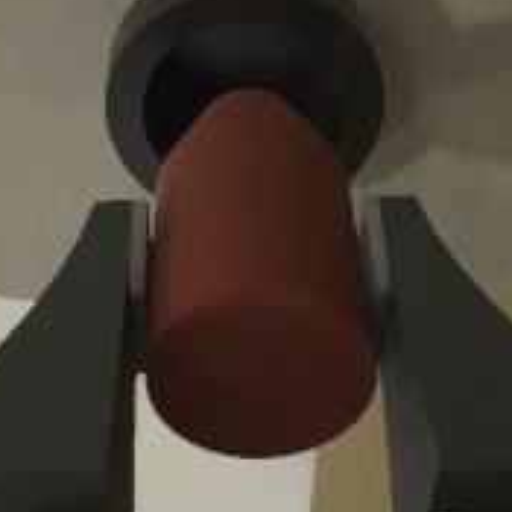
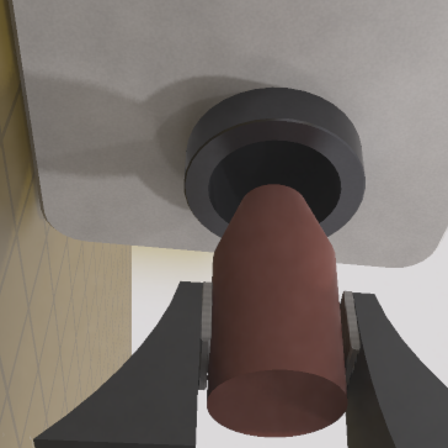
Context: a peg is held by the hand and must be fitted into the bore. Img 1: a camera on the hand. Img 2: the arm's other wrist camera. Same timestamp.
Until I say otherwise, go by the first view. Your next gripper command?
It's lined up and straight, so push it straight in.
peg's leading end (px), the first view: (248, 132)
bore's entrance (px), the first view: (245, 113)
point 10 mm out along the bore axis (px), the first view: (246, 147)
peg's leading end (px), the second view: (273, 208)
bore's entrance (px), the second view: (274, 192)
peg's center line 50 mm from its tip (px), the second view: (276, 383)
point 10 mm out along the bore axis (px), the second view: (275, 221)
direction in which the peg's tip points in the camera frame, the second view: [-0.01, -0.82, 0.58]
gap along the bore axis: 5.7 mm
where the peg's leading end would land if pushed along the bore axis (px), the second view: (272, 191)
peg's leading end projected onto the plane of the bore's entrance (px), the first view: (247, 113)
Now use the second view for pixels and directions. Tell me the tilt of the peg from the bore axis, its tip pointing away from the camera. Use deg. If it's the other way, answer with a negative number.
0
